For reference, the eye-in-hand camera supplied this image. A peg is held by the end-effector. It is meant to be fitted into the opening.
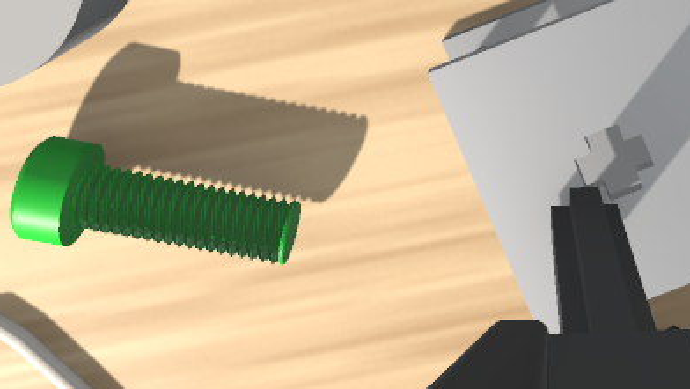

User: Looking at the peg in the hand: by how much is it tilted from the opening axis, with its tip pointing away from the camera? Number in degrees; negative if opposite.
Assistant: 7
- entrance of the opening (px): (614, 162)
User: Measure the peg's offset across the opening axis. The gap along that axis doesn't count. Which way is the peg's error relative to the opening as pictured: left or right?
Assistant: Left
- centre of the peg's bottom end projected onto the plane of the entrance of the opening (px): (584, 216)
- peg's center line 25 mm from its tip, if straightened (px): (587, 303)
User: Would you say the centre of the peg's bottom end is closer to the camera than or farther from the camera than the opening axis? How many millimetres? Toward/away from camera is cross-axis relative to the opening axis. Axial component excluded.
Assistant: 8 mm farther
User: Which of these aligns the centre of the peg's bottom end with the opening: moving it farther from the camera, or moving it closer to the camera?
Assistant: closer
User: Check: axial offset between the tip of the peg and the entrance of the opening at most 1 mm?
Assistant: yes
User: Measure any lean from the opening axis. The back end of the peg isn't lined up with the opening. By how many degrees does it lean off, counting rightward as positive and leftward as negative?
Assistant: +3°
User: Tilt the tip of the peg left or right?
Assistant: Right
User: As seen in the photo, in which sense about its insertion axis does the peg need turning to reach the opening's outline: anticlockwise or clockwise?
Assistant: anticlockwise
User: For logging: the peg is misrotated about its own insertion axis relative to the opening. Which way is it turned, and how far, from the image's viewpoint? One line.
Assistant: clockwise 21 degrees
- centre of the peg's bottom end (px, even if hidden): (584, 218)
